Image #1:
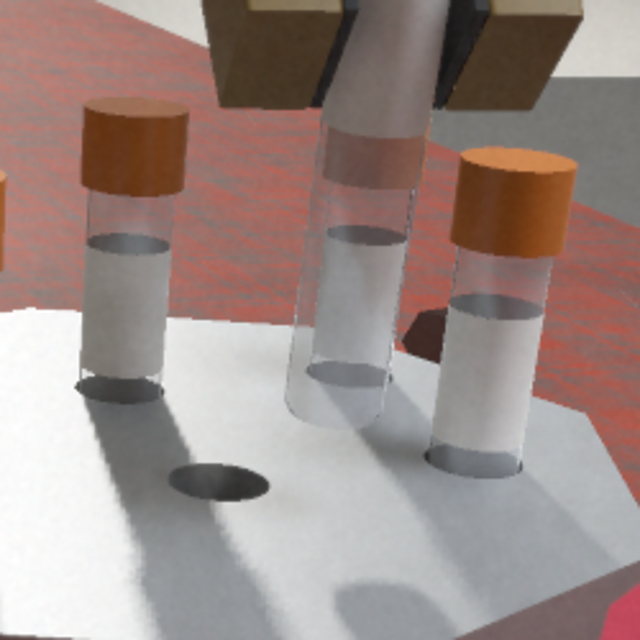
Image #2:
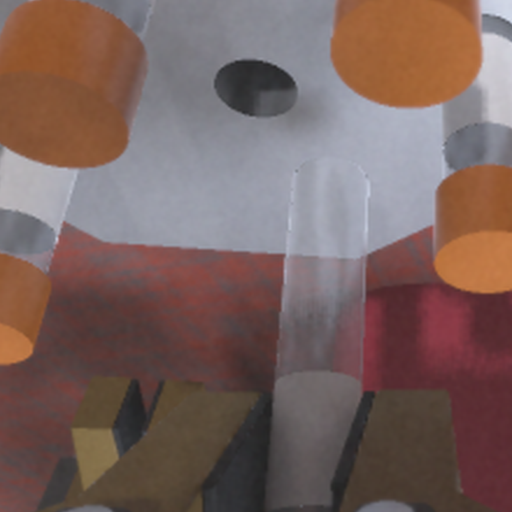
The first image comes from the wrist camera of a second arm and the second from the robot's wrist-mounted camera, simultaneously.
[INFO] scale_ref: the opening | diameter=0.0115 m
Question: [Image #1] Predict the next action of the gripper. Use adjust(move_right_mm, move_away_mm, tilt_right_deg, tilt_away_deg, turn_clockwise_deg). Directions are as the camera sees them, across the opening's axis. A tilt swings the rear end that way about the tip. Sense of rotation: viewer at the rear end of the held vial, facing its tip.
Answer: adjust(-11.4, 3.8, -2, 5, 0)
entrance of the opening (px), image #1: (218, 482)
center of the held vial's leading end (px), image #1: (332, 410)
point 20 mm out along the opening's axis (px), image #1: (233, 306)
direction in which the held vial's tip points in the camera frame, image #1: [-0.07, 0.86, 0.51]
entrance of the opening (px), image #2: (256, 89)
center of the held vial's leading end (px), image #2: (331, 176)
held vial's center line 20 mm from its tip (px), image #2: (323, 306)
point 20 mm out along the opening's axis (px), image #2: (238, 203)
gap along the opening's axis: 10.7 mm
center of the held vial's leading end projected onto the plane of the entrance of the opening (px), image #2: (336, 119)
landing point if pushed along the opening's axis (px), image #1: (321, 504)

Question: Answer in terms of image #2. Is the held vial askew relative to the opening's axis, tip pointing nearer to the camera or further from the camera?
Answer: nearer

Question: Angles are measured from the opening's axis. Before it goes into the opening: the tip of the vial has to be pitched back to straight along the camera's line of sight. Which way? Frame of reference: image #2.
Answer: Away from the lens
